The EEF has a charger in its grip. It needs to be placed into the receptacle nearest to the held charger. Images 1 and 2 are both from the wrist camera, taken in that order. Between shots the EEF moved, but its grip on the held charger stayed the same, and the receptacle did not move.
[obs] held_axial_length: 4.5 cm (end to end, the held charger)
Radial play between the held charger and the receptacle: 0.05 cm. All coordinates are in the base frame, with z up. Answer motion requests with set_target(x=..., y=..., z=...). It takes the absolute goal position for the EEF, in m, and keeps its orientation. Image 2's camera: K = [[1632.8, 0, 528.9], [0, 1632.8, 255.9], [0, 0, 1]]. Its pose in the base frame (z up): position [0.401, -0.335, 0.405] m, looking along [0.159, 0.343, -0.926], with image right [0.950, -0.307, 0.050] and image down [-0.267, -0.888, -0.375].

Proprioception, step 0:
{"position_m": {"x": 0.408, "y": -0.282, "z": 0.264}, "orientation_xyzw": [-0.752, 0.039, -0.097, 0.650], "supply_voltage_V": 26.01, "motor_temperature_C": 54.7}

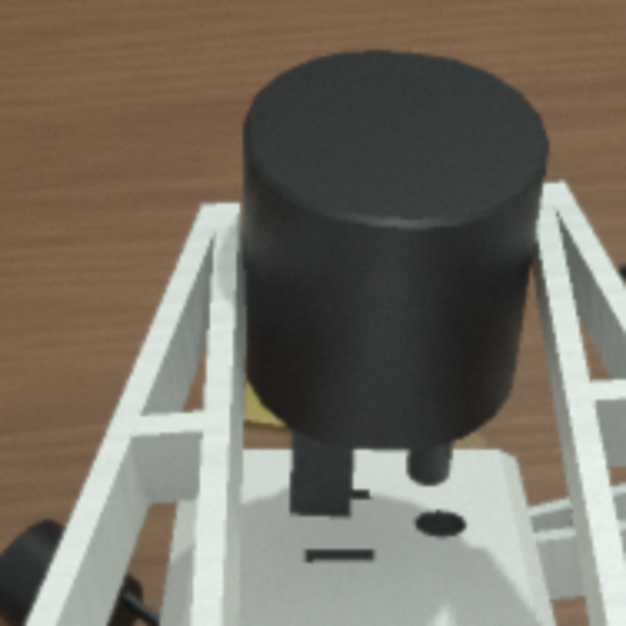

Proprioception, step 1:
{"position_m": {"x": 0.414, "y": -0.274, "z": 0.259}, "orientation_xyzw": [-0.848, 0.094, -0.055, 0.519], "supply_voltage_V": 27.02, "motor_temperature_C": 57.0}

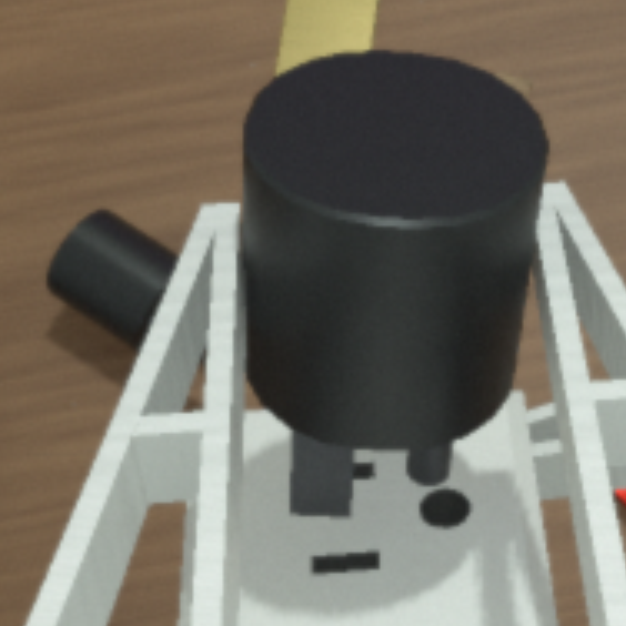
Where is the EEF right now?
{"x": 0.414, "y": -0.274, "z": 0.259}
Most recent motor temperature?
57.0 C
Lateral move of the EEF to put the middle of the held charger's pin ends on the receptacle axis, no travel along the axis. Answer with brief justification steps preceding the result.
Now at {"x": 0.414, "y": -0.274, "z": 0.259}
Move by {"x": 0.001, "y": -0.001, "z": 0.000}
x: 0.414 + 0.001 = 0.415
y: -0.274 - 0.001 = -0.275
z: 0.259 + 0.000 = 0.259
So: set_target(x=0.415, y=-0.275, z=0.259)
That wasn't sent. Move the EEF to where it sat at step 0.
set_target(x=0.408, y=-0.282, z=0.264)
